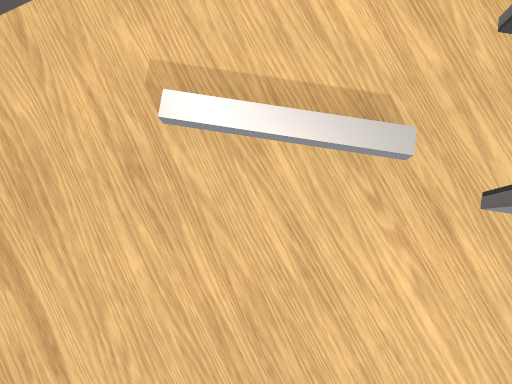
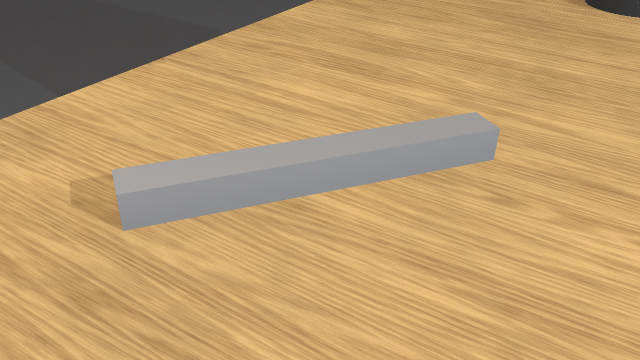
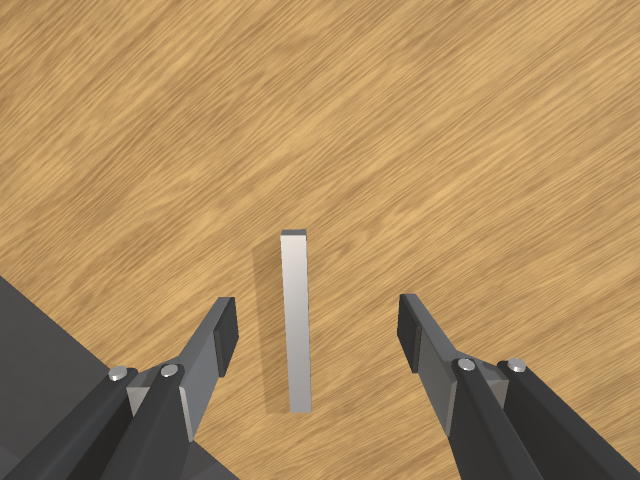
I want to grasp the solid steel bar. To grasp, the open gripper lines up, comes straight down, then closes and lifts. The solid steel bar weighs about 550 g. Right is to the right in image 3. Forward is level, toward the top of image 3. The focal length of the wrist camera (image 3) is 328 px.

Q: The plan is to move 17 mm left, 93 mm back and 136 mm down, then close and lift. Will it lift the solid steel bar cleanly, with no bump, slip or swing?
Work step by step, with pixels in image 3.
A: Open fingertips: [259, 326] and [337, 325]
Their height above the table: 10 mm
Way in: clear.
The fingers overlap it by 8 mm from their tips.
Width at the pads: 20 mm
Once gripped, the pads press on it head-on.
Weight: about 550 g
Center of mass: [297, 327], 2 mm horizontally from the middle of where it's gripped
The pads can hold that.
Answer: Yes.

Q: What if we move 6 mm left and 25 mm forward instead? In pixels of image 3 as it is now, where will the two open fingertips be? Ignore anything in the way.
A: [218, 267] and [388, 264]

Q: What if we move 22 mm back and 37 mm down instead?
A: [254, 316] and [379, 314]

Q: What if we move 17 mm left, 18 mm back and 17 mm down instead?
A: [214, 329] and [355, 327]
